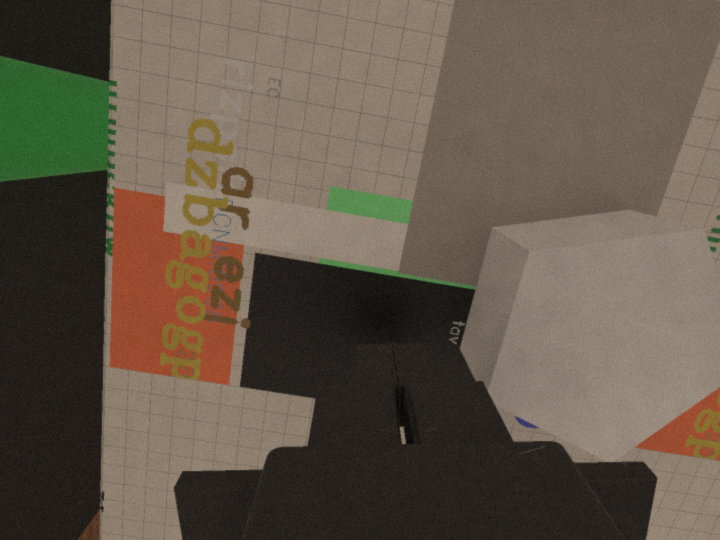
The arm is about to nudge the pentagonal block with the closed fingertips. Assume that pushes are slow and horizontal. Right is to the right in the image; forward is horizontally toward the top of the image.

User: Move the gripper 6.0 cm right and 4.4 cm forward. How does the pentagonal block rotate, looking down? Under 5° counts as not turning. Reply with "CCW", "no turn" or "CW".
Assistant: CW

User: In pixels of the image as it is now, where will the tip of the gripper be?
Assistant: (568, 242)

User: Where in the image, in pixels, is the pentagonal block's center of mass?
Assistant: (584, 324)

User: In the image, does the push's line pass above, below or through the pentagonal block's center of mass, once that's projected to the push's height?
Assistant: Above it
